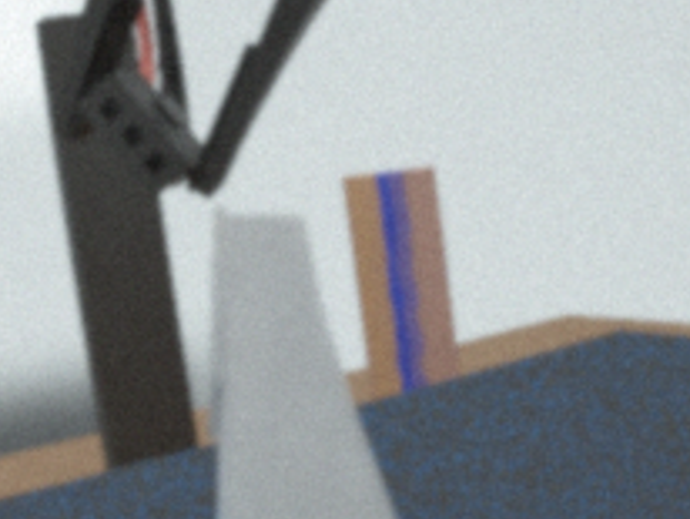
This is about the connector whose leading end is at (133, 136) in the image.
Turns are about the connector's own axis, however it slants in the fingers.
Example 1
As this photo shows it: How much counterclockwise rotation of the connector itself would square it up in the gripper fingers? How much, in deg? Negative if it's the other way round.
27
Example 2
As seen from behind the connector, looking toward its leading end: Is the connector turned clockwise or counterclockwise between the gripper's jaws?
Counterclockwise
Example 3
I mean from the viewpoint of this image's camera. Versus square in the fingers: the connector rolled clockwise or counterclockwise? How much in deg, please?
Clockwise, 27°
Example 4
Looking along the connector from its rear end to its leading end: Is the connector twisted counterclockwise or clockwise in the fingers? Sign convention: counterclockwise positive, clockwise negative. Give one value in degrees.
27
